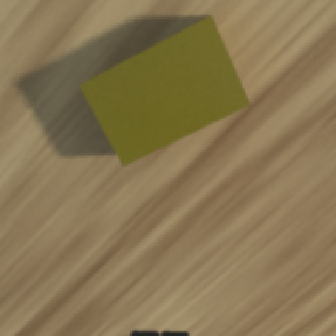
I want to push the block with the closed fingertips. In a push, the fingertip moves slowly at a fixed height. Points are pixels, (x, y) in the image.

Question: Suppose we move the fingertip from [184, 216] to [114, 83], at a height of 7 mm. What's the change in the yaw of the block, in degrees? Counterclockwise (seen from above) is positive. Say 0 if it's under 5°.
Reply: -51
